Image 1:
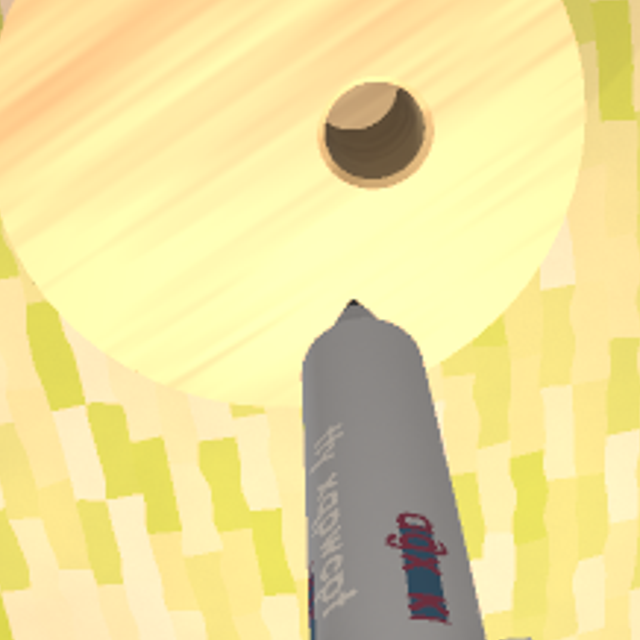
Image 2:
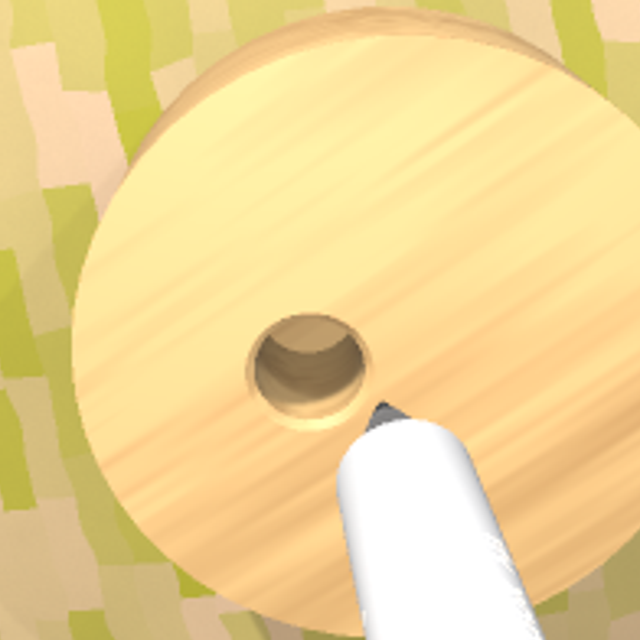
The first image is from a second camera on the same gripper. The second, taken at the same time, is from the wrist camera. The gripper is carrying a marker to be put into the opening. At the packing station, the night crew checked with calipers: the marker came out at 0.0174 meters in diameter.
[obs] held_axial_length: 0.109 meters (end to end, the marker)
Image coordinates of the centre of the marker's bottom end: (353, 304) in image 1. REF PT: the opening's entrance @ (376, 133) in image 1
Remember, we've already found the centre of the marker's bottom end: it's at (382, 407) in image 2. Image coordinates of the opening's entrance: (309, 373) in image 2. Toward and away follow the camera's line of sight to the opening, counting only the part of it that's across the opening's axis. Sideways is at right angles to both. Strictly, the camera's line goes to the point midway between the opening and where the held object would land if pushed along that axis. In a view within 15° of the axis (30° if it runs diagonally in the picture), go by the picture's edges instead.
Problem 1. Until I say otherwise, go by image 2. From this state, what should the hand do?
Swing the marker's back end 3.6° left, pivoting on its leading end. Move the marker 11 mm left and 13 mm to the far side. Then guide it straight in.
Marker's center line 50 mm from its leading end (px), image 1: (377, 481)
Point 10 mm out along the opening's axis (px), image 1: (384, 149)
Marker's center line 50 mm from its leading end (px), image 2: (441, 602)
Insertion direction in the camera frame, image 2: [0.01, -0.27, 0.96]
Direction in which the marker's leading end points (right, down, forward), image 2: [-0.06, -0.28, 0.96]
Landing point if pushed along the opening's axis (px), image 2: (365, 298)
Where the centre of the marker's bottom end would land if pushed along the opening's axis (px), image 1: (324, 202)
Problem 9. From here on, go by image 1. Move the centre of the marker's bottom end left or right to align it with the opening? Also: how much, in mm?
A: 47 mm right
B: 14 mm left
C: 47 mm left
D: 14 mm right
D
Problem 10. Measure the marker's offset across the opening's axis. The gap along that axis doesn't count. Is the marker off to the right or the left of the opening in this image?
The left
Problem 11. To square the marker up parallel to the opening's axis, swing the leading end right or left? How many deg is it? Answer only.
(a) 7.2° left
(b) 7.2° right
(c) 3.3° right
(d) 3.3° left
d
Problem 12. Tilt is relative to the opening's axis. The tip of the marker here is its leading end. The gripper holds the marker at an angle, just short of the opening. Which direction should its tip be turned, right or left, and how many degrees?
Left, 3.3 degrees
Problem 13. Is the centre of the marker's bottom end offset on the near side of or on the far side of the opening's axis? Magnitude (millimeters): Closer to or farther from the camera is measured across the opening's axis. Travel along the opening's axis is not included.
Far side, 9 mm
